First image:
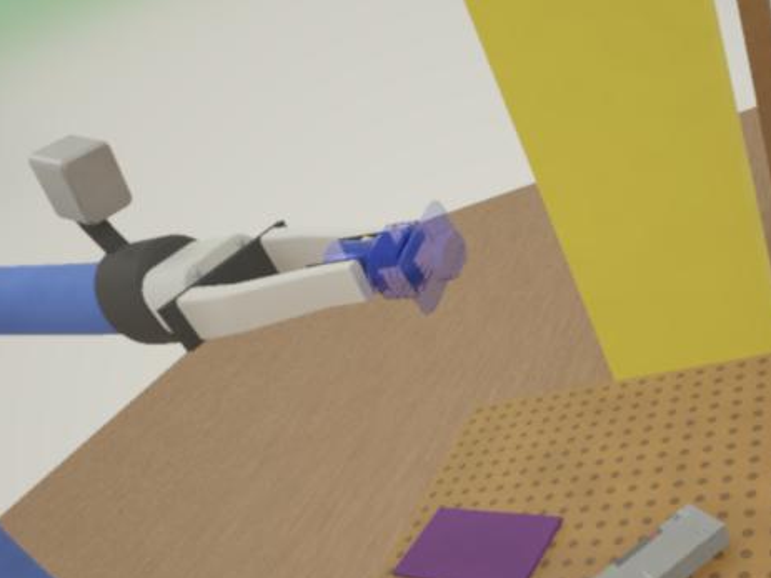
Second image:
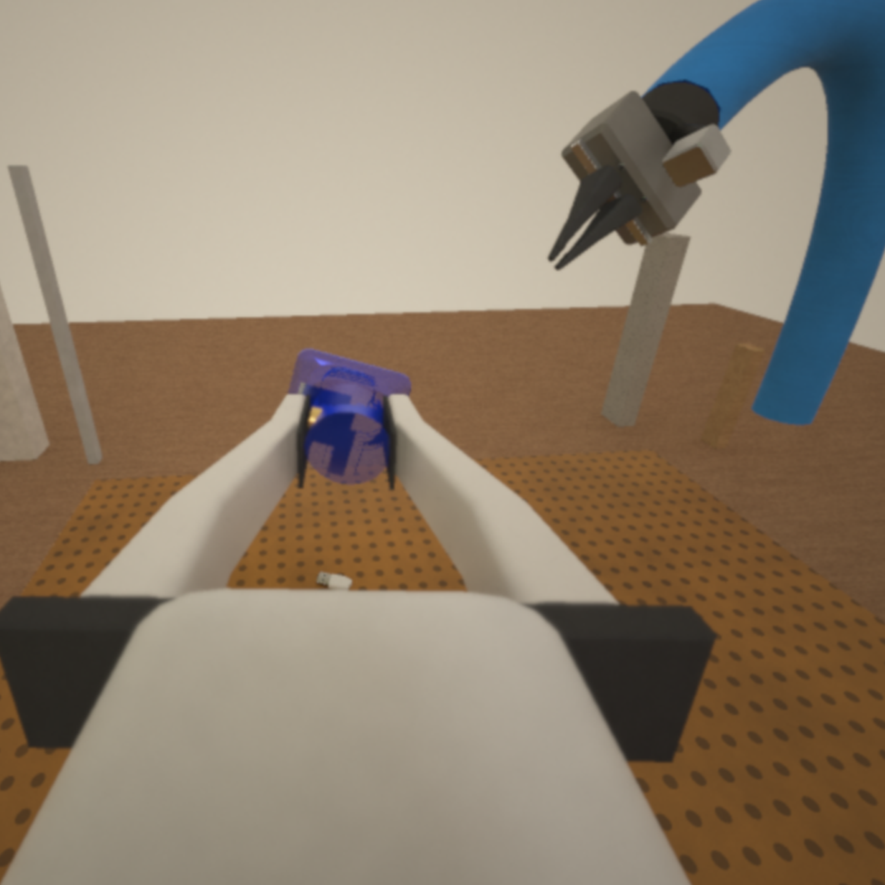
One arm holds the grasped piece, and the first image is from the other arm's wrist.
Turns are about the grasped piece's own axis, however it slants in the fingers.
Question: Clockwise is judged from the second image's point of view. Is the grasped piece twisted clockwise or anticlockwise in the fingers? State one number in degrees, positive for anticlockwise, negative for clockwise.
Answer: -15.3
